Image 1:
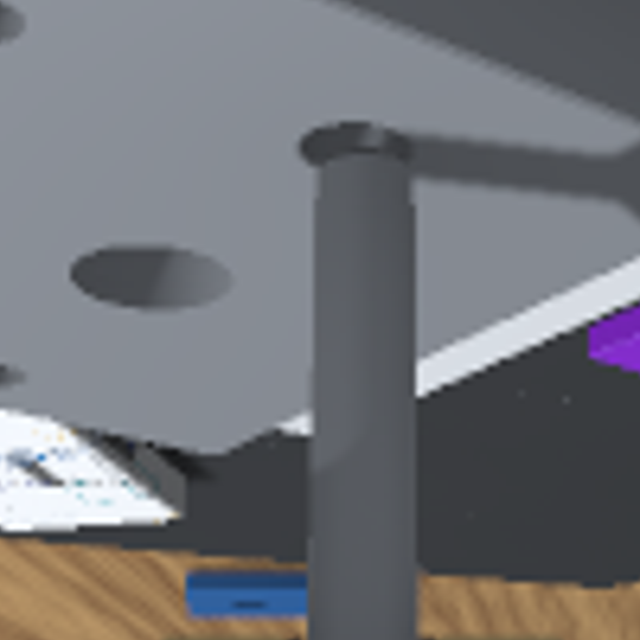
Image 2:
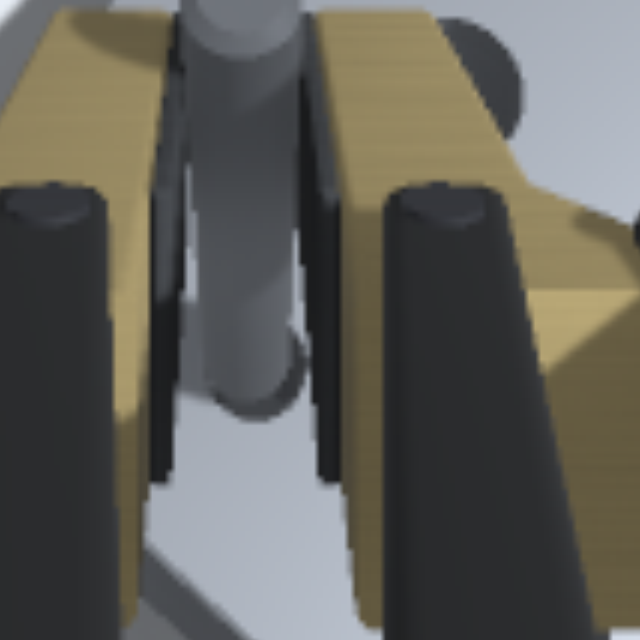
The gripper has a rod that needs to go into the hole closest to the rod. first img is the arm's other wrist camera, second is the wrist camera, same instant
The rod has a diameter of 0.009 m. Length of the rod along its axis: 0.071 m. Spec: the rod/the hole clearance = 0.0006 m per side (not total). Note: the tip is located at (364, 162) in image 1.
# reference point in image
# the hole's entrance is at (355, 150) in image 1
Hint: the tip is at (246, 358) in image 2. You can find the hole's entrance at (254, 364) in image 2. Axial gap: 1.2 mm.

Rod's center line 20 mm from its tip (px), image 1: (363, 373)
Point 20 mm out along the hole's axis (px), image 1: (352, 356)
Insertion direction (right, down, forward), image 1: [0.00, -0.88, 0.48]
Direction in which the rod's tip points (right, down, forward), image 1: [-0.01, -0.90, 0.44]
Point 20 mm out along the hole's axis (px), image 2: (255, 294)
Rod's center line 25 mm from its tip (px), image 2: (244, 257)
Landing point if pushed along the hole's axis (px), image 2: (246, 362)
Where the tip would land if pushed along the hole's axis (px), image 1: (365, 151)
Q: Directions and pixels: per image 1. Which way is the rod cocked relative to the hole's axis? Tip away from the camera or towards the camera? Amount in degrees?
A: 2° towards
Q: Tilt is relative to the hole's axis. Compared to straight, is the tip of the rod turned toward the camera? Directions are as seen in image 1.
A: Yes
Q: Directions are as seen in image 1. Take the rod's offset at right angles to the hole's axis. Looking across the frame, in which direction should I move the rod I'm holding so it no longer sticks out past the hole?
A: To the left.
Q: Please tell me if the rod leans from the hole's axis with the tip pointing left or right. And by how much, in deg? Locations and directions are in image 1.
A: 0°
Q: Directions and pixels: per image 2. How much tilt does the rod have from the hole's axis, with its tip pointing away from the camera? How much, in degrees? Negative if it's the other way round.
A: -2
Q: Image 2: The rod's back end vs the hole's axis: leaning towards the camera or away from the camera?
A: Away
